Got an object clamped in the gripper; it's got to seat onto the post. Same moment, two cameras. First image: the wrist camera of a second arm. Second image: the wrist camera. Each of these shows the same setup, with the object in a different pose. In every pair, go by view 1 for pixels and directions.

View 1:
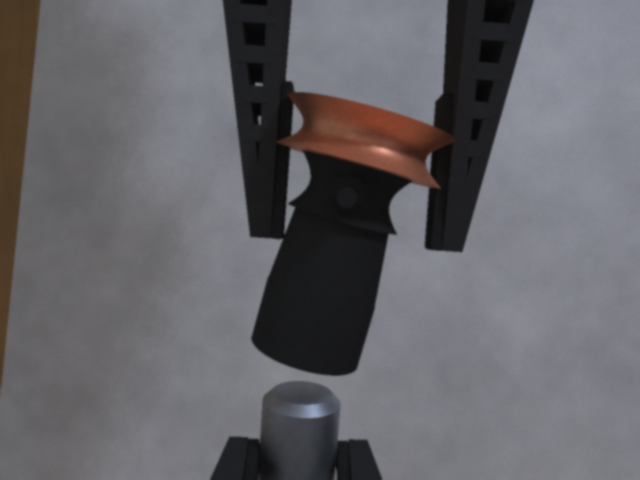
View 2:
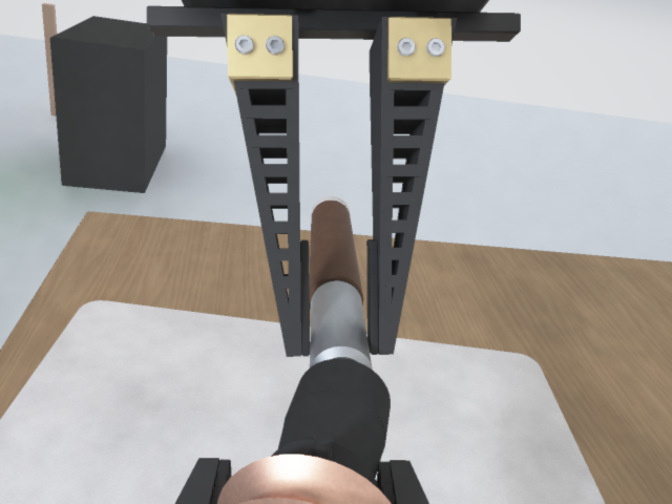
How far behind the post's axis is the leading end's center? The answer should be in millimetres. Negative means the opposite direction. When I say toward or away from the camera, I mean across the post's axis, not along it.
0
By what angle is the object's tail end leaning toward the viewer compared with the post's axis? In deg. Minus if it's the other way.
0
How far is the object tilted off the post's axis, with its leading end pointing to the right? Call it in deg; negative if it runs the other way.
-12
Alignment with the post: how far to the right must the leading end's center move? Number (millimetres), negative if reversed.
0

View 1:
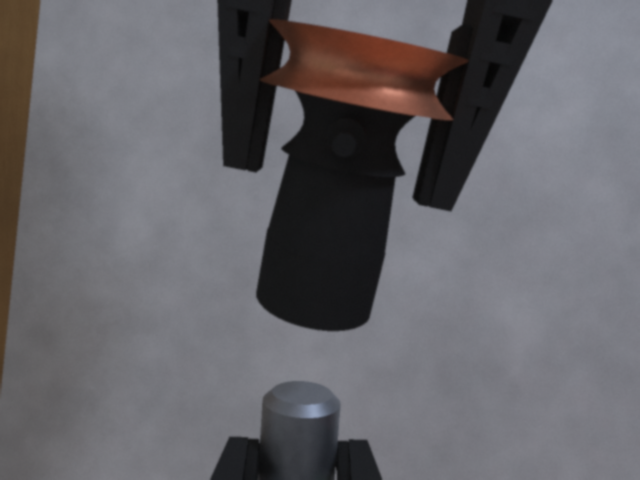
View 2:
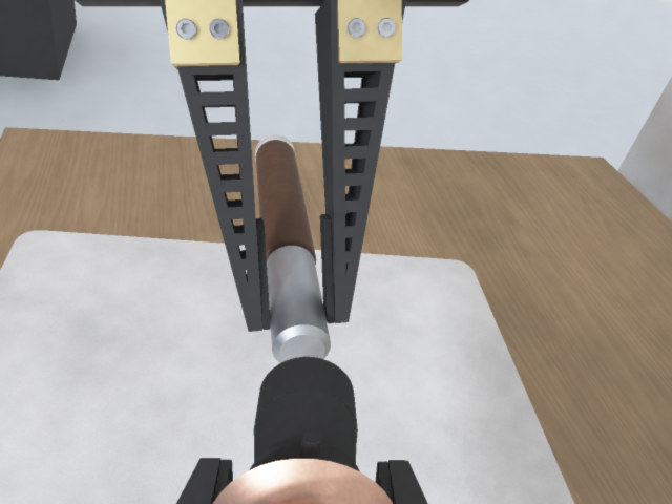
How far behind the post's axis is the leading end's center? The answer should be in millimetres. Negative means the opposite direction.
-5
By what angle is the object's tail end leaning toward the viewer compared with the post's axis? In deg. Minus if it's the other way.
+11
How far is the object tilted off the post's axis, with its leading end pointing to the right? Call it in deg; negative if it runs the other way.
-7
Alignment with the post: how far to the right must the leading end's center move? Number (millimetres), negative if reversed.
-1

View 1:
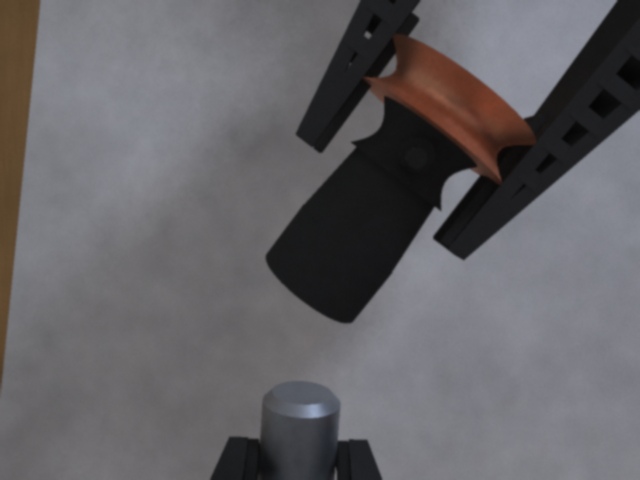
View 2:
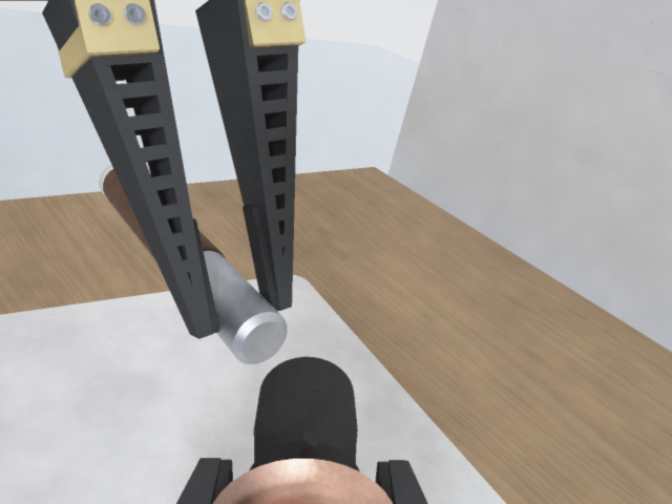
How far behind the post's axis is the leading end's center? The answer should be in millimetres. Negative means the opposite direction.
+2
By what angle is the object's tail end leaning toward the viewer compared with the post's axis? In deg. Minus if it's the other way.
+6
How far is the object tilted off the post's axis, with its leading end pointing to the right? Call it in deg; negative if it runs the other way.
-33
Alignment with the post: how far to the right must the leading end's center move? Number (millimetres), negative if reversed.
0

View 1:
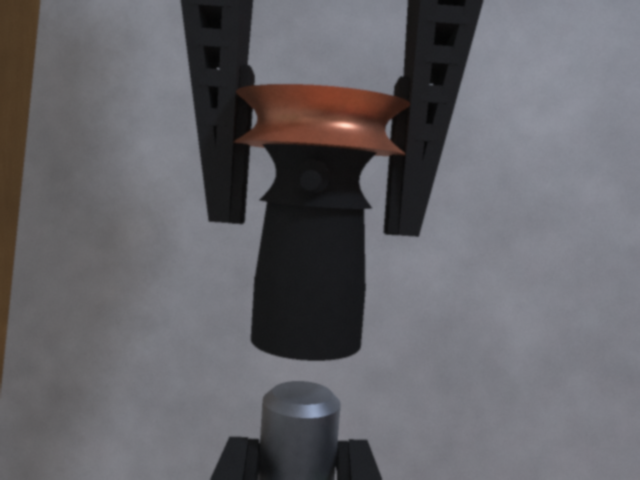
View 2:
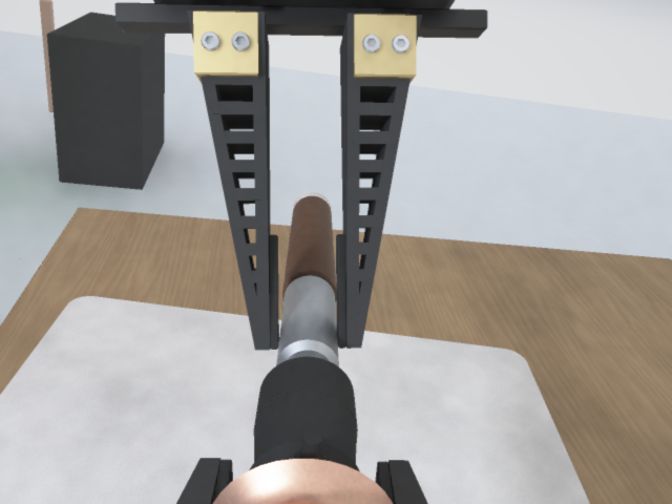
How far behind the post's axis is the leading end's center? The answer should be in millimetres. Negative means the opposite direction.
0
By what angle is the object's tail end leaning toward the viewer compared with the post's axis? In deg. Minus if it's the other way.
0
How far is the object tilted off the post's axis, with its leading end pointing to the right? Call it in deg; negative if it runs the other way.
0
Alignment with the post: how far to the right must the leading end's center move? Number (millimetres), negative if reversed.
0

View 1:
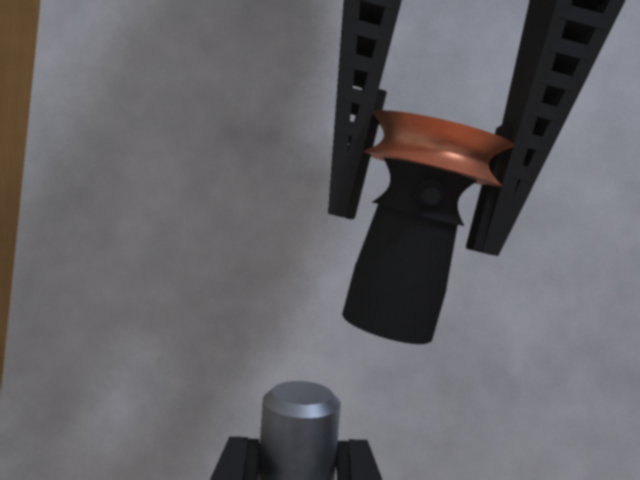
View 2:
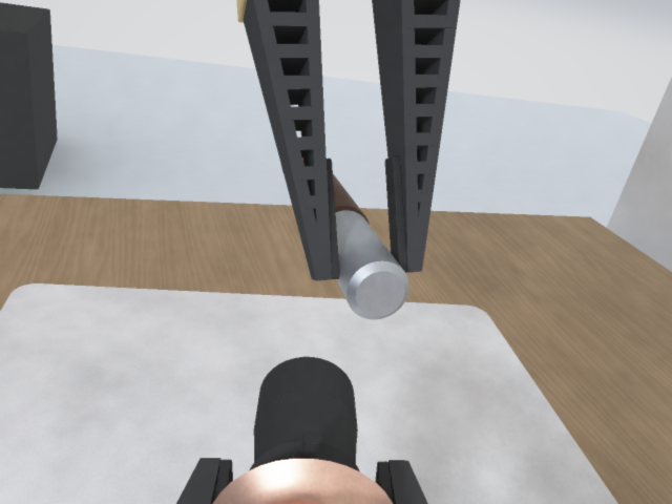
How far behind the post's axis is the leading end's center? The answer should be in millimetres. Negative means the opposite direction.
+25
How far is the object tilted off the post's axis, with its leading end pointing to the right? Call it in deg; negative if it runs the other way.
-10
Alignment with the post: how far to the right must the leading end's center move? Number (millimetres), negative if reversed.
-19

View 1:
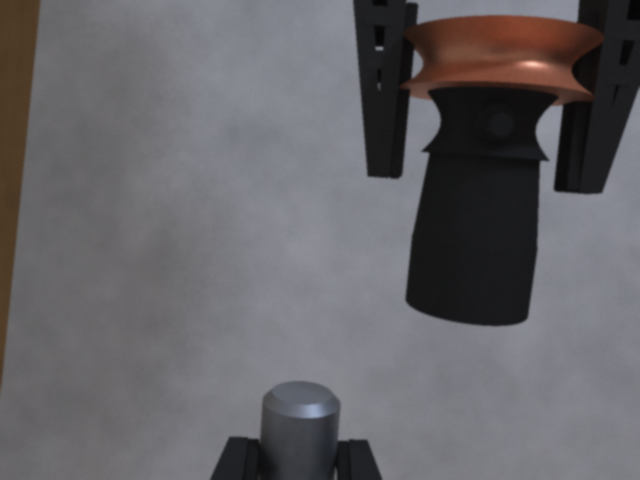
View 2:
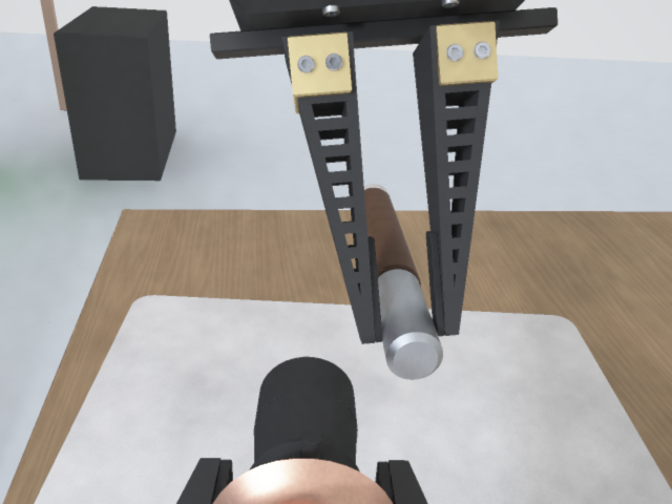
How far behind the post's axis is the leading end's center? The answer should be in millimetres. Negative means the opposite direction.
-3
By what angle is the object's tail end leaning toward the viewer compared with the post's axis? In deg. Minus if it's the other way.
+2
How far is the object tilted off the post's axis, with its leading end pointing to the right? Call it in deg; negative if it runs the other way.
-1
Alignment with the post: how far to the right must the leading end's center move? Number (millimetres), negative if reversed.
-33
